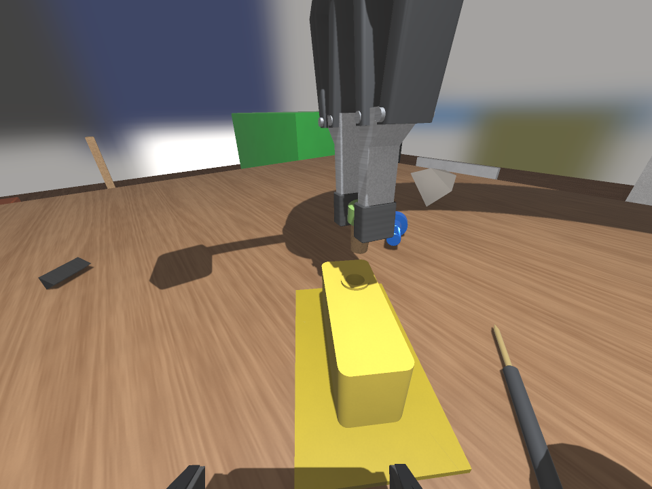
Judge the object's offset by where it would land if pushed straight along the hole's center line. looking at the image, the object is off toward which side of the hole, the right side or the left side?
the right side
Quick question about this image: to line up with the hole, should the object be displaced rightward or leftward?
It should be displaced leftward.
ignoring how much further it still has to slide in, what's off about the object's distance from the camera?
it's too close
